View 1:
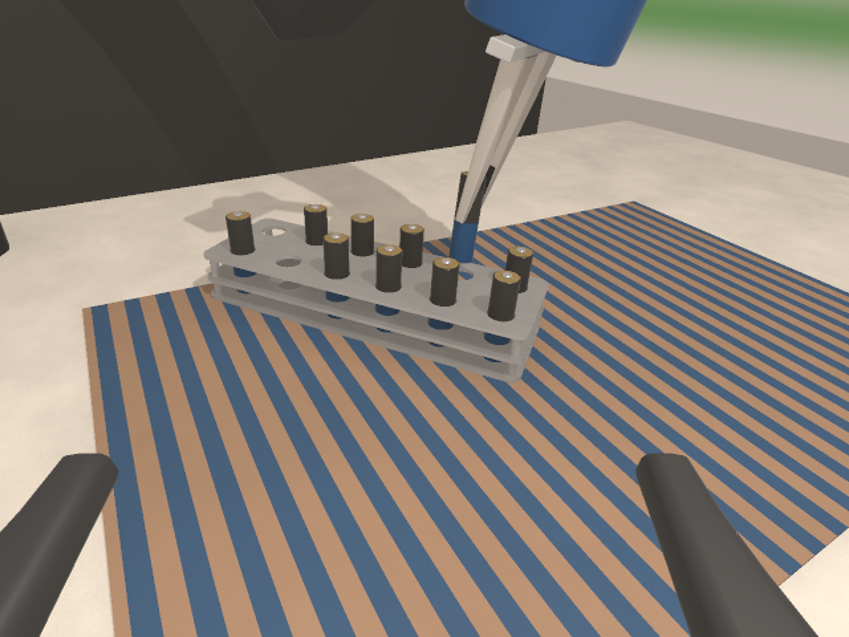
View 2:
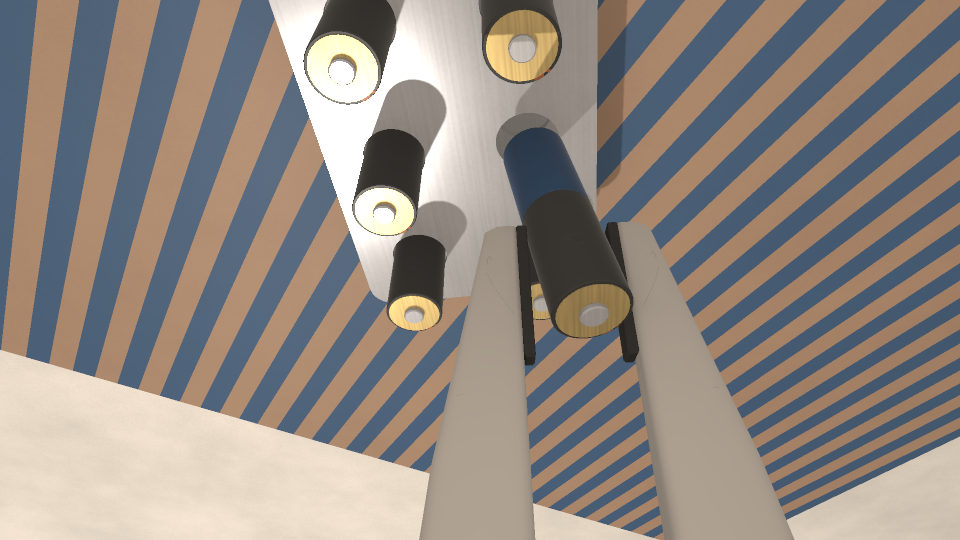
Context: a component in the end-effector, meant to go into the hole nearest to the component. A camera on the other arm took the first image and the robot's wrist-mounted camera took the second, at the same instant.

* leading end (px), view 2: [533, 154]
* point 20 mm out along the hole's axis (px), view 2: [533, 189]
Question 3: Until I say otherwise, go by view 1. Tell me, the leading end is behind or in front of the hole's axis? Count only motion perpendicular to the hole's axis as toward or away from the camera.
behind
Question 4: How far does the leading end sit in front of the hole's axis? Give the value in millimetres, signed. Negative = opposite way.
-1.4
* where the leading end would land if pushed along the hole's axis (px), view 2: [531, 134]
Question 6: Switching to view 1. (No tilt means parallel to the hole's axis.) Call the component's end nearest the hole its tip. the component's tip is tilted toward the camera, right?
yes
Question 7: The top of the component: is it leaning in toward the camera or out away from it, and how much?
Out away from the camera, 7 degrees
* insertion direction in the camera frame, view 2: [-0.01, -0.68, 0.73]
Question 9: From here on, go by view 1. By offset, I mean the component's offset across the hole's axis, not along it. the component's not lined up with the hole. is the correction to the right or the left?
to the right
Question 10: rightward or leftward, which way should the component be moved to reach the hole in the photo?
rightward
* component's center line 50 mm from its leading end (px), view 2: [592, 312]
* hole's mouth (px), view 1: [461, 274]
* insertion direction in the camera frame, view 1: [-0.06, 0.84, 0.54]
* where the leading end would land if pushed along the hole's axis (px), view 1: [458, 272]
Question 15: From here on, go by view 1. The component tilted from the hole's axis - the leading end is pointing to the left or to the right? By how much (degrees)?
left, 3°
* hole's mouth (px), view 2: [527, 141]
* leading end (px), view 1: [460, 259]
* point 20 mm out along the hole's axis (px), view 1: [464, 243]
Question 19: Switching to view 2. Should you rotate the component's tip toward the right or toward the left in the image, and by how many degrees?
Toward the right, 7°
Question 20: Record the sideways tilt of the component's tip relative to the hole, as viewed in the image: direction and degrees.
Left, 7°
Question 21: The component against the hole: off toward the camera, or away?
toward the camera
